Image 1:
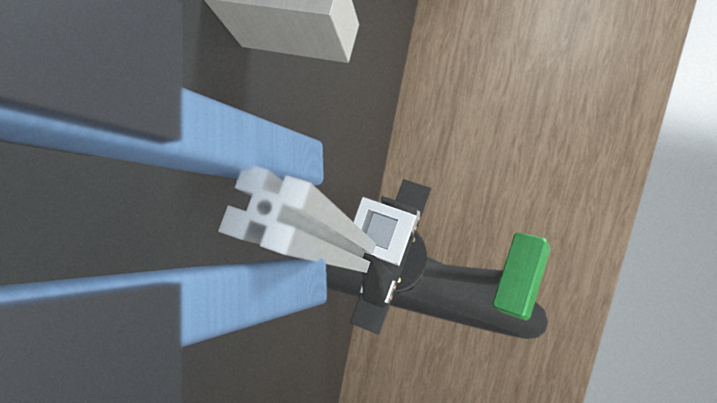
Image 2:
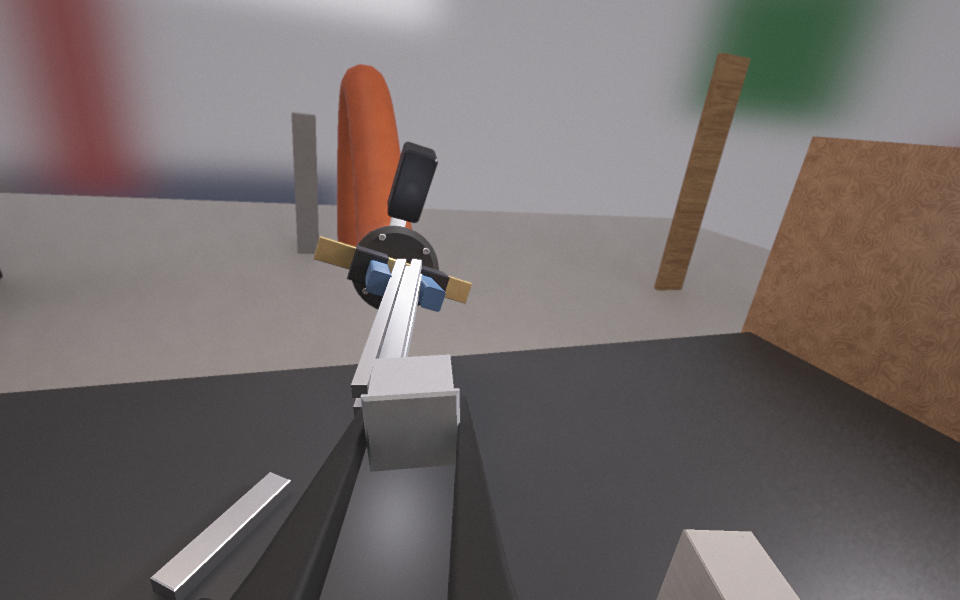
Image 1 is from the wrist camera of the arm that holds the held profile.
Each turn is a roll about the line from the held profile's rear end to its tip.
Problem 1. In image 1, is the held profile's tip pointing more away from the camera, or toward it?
away
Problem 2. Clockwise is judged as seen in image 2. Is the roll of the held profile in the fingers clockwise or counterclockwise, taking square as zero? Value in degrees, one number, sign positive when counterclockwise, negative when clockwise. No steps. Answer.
+19.9
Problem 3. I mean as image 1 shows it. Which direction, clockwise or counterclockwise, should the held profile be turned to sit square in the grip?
counterclockwise
